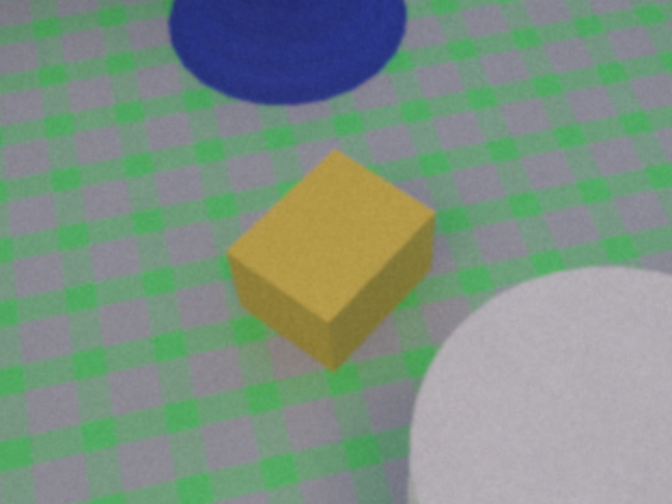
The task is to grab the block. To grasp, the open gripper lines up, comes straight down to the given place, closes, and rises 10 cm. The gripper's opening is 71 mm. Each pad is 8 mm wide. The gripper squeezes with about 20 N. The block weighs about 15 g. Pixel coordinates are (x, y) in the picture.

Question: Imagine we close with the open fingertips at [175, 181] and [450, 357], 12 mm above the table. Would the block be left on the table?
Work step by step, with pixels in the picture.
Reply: Way in: clear.
The fingers overlap it by 8 mm from their tips.
Width at the pads: 25 mm
Once gripped, the pads press on it head-on.
Weight: about 15 g
Center of mass: [334, 260], 5 mm horizontally from the middle of where it's gripped
The pads can hold that.
Answer: No
